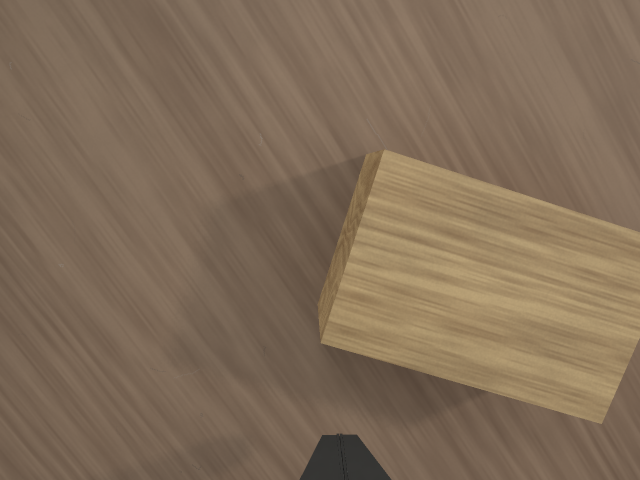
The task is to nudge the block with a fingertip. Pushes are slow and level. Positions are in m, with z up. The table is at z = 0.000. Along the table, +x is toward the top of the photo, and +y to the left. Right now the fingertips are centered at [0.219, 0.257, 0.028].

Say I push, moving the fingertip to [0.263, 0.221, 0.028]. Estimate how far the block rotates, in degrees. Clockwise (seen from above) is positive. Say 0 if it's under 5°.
0

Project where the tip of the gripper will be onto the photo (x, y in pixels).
[443, 324]

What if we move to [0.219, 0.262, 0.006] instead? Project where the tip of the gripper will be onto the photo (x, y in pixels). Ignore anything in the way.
[322, 412]

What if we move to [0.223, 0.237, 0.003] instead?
[381, 398]

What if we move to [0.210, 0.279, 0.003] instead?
[281, 428]

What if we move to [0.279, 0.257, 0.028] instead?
[340, 279]
